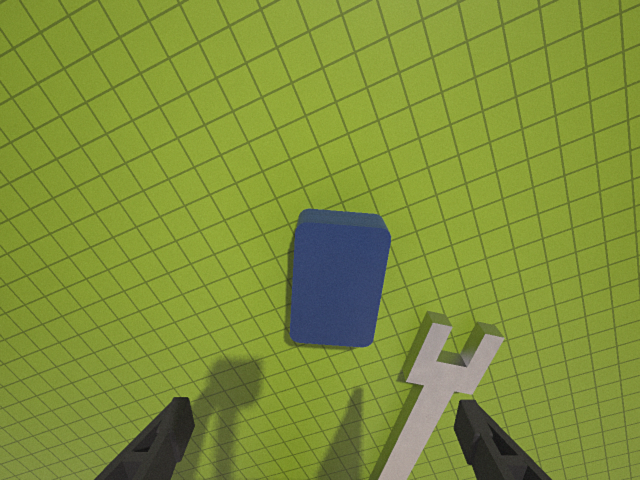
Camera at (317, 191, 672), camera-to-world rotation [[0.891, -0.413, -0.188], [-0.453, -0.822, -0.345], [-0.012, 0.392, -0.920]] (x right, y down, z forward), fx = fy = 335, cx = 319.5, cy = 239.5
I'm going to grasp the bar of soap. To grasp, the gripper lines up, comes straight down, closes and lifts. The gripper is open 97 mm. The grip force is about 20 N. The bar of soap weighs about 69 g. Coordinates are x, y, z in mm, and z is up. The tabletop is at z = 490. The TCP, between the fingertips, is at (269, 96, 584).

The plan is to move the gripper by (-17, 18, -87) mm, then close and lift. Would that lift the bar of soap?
No.
